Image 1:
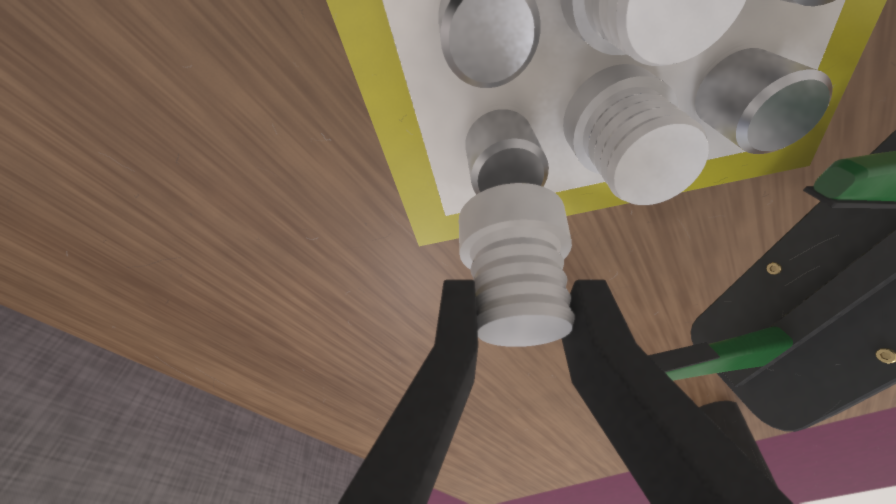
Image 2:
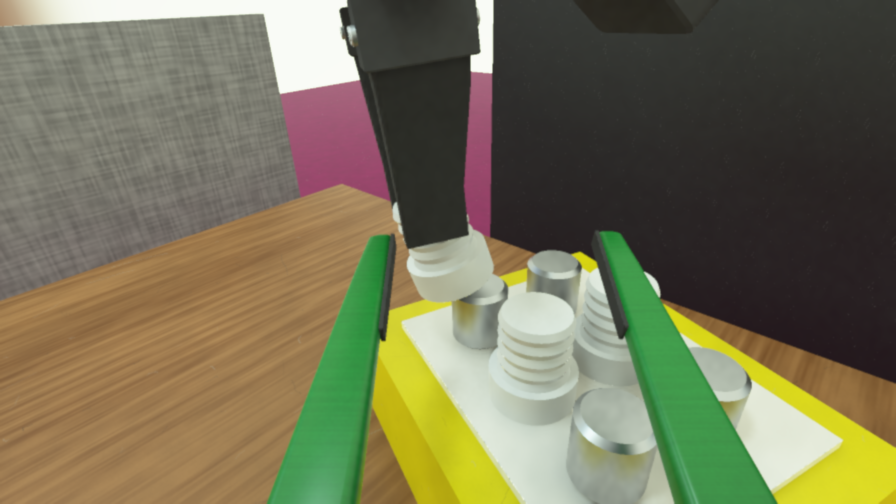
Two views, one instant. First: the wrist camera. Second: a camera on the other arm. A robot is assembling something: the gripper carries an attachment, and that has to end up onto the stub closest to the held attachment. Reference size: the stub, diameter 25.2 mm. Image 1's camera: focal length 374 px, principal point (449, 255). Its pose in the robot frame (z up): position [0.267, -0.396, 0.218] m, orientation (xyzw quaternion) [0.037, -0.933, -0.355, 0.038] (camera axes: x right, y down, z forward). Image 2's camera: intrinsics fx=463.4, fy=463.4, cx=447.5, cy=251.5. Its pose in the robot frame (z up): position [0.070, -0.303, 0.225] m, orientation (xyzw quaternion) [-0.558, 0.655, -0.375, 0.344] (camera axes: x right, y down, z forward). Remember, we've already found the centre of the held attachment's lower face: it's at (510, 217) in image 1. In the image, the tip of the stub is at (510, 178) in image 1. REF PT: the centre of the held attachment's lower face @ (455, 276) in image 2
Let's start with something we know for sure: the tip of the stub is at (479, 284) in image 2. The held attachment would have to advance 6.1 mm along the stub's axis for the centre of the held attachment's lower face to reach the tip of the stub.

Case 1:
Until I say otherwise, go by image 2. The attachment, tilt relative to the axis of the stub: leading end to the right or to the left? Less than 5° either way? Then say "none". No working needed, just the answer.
Right
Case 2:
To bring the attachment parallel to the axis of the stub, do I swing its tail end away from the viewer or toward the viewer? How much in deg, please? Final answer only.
2.7° away
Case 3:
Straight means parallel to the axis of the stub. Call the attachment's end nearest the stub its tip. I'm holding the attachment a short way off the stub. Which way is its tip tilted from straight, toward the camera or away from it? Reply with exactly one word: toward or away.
away
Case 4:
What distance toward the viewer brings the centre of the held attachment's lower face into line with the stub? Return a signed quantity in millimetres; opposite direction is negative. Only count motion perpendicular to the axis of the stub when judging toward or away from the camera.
-3.0
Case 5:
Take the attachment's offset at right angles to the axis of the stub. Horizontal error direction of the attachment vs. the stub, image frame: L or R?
L
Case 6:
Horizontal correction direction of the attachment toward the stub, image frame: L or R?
R
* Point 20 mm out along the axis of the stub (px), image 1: (522, 215)
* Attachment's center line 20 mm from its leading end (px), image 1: (516, 271)
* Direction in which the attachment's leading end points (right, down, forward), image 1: [-0.01, -0.86, 0.51]
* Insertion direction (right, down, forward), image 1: [-0.04, -0.67, 0.74]
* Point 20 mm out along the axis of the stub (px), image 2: (479, 244)
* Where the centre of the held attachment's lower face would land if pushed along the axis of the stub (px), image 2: (455, 288)
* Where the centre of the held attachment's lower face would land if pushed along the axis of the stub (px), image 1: (507, 207)
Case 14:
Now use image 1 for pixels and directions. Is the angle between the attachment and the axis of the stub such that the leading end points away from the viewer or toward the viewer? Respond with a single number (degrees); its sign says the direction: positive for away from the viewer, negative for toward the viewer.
-15.6
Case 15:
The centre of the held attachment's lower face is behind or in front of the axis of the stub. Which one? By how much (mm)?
10.2 mm behind
